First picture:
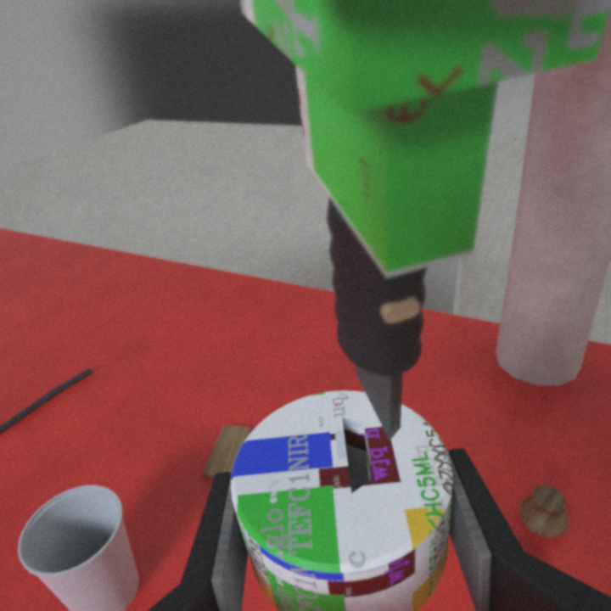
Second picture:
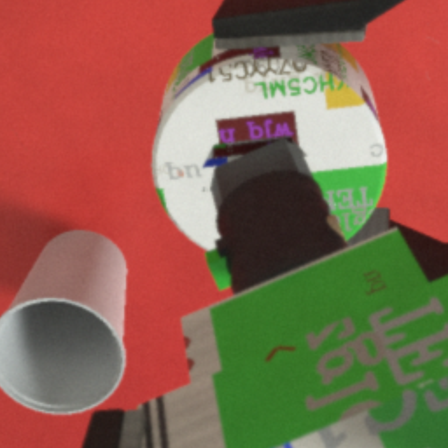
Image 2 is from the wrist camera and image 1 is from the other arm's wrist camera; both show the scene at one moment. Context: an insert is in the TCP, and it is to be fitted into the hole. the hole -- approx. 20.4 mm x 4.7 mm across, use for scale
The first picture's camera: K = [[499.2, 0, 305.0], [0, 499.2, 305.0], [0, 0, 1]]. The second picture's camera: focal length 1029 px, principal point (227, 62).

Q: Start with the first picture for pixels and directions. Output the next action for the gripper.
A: Swing the insert's rear end 9° away from the camera, pivoting on its tip. Twist it 14° clockwise, as seen from its rear end. Move the insert 4.9 mm left. Then slide it straight in.
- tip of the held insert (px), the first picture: (378, 404)
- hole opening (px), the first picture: (357, 451)
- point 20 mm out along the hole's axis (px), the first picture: (351, 377)
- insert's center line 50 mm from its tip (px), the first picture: (376, 164)
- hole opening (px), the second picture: (253, 151)
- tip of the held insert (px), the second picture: (251, 159)
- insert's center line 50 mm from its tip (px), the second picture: (310, 325)
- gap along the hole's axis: 12.9 mm
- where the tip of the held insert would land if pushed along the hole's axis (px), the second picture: (252, 127)
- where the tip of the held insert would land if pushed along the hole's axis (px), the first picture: (381, 450)

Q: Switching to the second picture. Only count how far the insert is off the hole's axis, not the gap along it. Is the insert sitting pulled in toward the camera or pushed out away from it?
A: Pulled in toward the camera, 4.9 mm.

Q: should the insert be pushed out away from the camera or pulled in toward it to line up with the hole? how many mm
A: pushed out away from the camera, 4.9 mm
